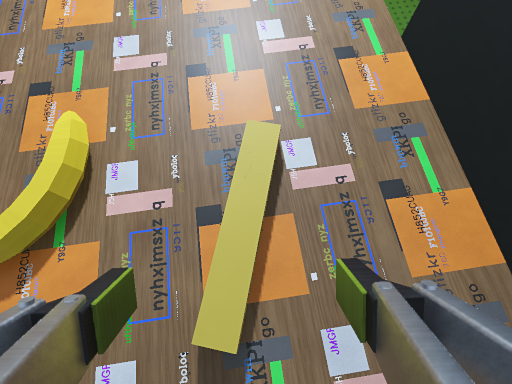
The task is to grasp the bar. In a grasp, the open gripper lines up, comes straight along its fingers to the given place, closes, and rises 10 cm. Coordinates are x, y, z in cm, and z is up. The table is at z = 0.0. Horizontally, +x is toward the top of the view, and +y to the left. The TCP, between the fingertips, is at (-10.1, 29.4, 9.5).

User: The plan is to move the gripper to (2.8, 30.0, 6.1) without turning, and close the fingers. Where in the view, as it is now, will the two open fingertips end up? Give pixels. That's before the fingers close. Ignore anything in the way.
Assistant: (174, 105) and (298, 101)

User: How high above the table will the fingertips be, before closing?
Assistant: 6.1 cm

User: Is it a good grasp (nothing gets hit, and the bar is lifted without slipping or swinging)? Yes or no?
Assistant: No

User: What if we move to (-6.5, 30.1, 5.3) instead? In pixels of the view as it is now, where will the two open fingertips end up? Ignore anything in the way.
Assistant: (161, 232) and (303, 227)

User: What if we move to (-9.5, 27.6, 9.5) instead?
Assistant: (176, 273) and (373, 265)

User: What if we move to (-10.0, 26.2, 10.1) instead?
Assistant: (203, 284) and (413, 275)

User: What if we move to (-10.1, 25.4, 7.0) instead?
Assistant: (229, 289) and (398, 282)

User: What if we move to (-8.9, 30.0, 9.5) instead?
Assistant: (127, 261) and (321, 253)

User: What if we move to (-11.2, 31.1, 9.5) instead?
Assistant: (94, 313) and (301, 304)
